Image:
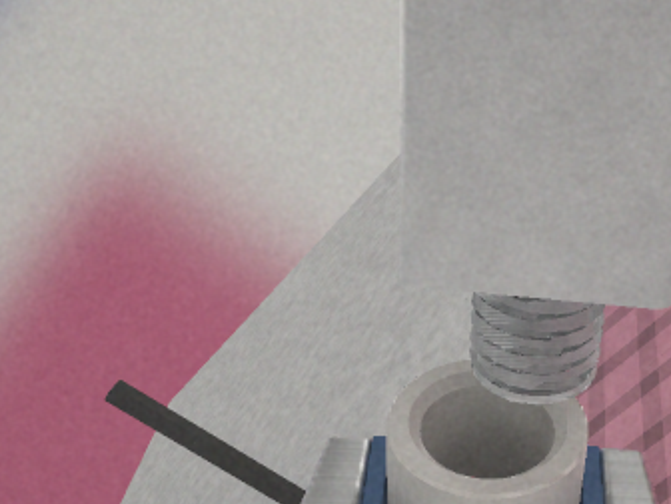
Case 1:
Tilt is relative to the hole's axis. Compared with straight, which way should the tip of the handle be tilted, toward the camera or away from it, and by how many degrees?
Away from the camera, 2°

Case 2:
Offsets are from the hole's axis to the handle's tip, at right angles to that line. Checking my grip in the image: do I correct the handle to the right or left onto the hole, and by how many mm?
Left, 5 mm

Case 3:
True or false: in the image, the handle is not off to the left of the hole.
True

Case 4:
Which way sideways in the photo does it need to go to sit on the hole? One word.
left

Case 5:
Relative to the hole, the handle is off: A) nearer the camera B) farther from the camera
B

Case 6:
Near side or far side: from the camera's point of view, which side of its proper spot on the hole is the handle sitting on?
Far side

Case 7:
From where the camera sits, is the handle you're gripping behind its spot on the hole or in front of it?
Behind
